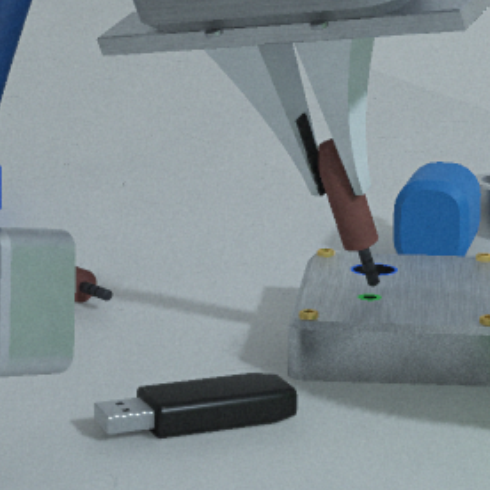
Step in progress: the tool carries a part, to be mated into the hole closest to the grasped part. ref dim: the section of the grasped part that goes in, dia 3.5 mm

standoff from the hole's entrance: 3.3 mm
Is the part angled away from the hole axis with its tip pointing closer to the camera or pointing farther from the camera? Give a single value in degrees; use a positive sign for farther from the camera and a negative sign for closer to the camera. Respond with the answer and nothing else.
+13
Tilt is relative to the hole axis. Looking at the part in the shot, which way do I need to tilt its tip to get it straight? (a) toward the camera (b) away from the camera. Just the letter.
a
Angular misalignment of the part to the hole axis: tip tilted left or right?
right
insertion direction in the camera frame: [-0.02, 0.99, 0.15]
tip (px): (374, 284)
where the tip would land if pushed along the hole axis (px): (374, 295)
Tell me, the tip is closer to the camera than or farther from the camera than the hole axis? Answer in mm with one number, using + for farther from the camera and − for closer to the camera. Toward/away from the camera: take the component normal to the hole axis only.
+1.9
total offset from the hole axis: 2.3 mm
